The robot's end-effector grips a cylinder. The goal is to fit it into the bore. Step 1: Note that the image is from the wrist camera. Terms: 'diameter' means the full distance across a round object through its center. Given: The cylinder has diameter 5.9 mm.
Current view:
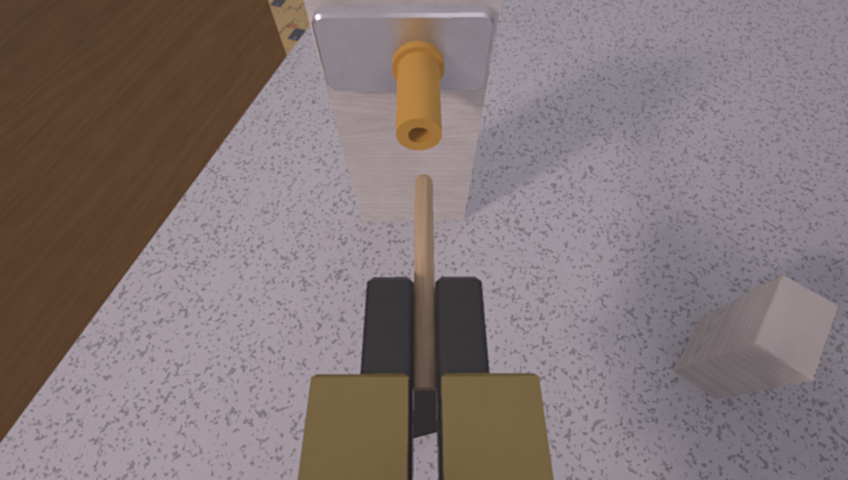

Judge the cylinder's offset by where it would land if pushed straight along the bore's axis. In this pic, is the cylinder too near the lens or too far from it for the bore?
Too far

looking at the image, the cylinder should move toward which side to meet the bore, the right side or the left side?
the left side

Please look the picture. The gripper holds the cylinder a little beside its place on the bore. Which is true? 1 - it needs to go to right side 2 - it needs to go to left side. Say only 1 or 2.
2

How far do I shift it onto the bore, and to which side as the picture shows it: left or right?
1.4 mm to the left
